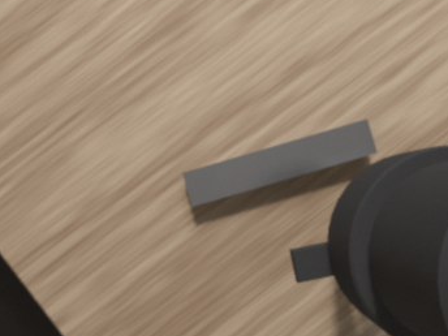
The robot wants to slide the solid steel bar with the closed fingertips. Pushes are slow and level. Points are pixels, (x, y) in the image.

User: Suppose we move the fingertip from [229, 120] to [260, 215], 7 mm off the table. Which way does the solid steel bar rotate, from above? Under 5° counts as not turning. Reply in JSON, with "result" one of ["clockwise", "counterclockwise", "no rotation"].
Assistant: {"result": "counterclockwise"}
